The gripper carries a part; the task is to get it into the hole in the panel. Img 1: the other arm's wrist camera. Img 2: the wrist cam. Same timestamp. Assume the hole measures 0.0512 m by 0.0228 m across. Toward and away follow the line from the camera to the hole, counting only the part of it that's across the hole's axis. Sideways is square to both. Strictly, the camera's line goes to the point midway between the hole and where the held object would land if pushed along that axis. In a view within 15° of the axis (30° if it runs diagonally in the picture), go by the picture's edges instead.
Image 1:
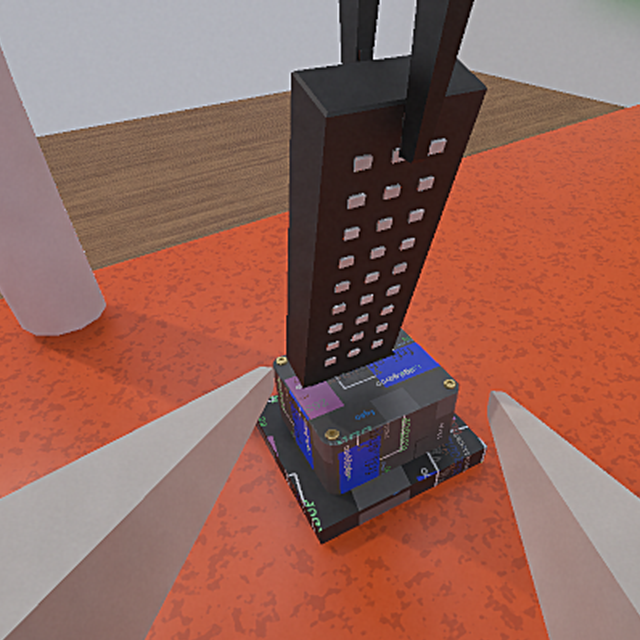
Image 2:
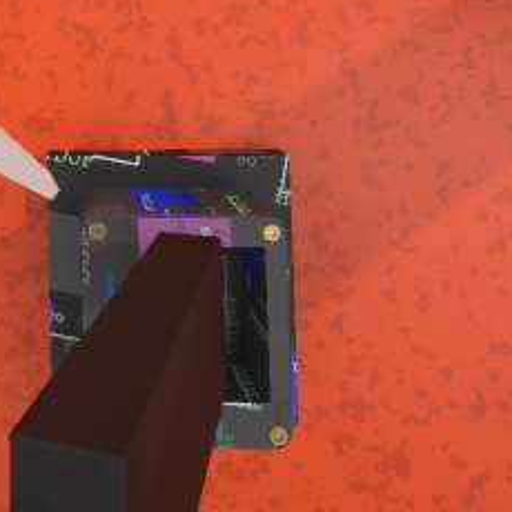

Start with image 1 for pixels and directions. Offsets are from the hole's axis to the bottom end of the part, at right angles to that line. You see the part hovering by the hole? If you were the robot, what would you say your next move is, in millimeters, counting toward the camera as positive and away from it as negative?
-19.4 mm

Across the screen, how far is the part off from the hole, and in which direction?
2.5 mm to the left

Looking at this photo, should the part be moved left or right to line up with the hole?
It should be moved right.

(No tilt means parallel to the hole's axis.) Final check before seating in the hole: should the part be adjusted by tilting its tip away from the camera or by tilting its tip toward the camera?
It should be adjusted by tilting its tip 16° toward the camera.

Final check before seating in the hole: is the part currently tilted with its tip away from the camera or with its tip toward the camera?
It is tilted with its tip 16° away from the camera.

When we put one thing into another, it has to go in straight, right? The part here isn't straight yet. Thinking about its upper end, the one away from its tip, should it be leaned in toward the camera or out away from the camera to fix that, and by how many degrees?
Out away from the camera, 16 degrees.

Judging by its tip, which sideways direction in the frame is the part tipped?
Left
